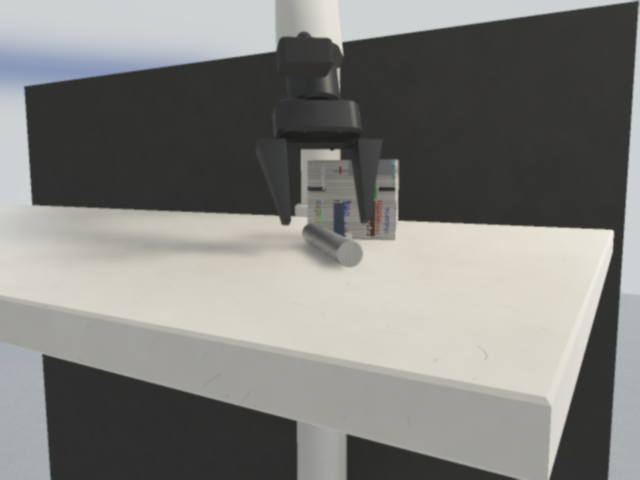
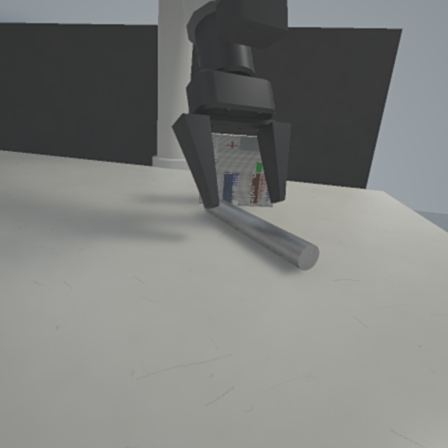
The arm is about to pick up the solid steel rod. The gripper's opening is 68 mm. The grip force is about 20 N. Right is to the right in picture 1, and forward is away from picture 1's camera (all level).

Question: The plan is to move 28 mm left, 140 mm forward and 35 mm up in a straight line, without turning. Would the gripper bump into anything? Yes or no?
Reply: Yes
